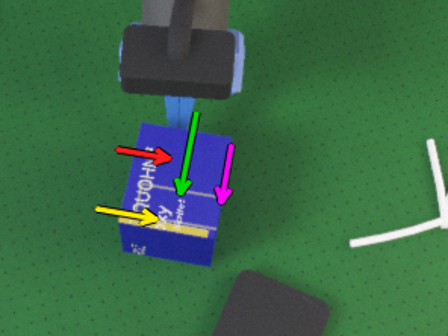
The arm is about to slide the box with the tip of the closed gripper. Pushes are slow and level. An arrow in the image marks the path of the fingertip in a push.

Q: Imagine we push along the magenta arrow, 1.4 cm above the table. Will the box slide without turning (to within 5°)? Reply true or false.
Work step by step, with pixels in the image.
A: The push goes from [231, 145] to [221, 201].
In the image, it goes mostly down.
The center of mass is at [176, 195]. Projected to the push's height, it's at [176, 204].
The push's line passes right of the center of mass.
Pushing down, right of the center of mass, turns it clockwise.
Answer: false
